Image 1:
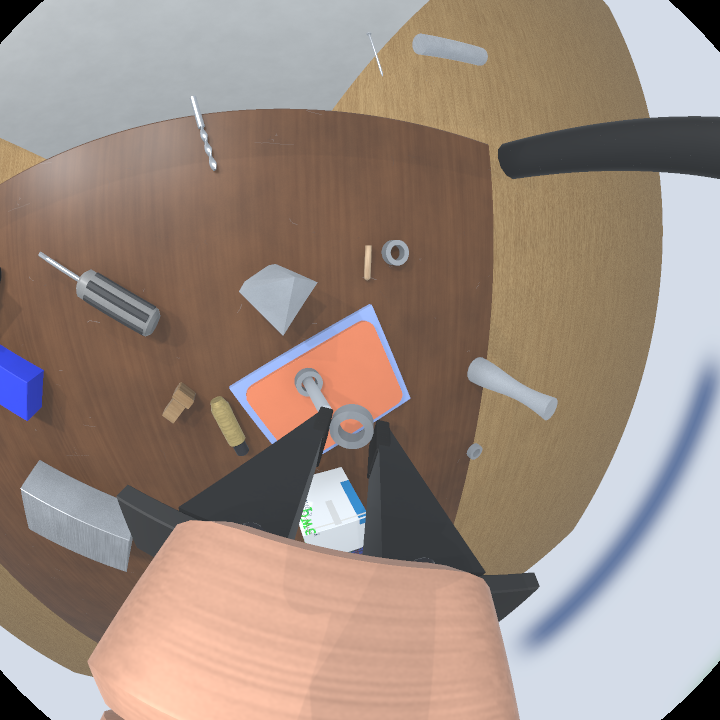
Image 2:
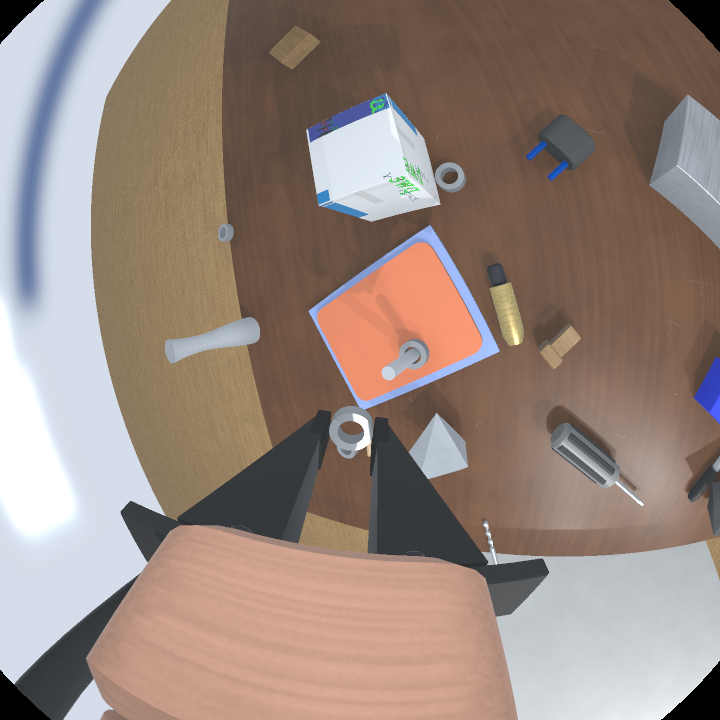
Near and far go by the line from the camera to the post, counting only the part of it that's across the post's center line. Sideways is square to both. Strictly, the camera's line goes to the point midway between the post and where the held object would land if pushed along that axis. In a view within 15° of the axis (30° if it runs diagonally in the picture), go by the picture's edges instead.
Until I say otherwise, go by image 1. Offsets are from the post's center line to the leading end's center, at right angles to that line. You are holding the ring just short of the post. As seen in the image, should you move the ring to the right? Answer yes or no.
No

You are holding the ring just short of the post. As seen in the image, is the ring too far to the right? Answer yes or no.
Yes

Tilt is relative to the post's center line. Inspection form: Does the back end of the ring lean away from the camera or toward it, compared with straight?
The back end leans 15° toward the camera.

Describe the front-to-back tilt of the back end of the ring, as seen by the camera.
Leaning toward the camera

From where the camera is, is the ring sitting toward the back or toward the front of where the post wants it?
front

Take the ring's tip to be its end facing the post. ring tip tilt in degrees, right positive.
21

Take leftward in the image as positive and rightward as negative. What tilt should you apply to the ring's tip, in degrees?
21°
